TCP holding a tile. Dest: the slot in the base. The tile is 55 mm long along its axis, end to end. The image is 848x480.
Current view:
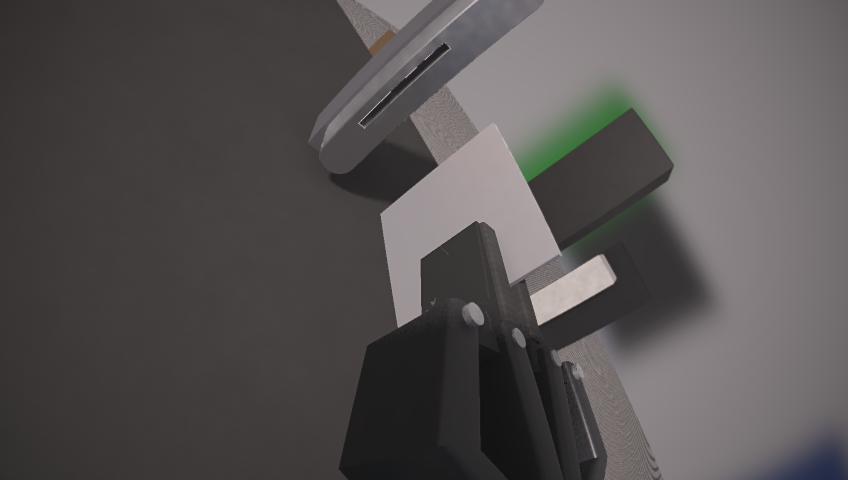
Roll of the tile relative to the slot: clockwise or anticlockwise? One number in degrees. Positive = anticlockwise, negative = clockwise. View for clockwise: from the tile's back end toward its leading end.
0

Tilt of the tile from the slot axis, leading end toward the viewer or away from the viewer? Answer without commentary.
Toward

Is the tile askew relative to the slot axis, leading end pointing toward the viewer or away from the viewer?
Toward

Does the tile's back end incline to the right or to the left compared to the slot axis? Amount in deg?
Right, 6°

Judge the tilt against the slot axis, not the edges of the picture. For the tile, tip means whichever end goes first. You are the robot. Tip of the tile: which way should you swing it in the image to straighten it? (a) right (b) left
a

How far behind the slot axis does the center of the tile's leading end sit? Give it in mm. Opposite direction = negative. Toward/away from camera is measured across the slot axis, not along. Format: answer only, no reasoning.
+12

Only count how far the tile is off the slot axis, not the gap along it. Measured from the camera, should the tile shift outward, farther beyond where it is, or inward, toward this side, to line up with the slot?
Inward
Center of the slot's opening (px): (402, 86)
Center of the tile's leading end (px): (434, 171)
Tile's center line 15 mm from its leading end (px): (443, 201)
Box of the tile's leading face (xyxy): [380, 122, 495, 215]
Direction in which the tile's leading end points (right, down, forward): [-0.18, -0.78, 0.59]
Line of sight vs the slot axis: 21°
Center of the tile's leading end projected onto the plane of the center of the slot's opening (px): (424, 106)
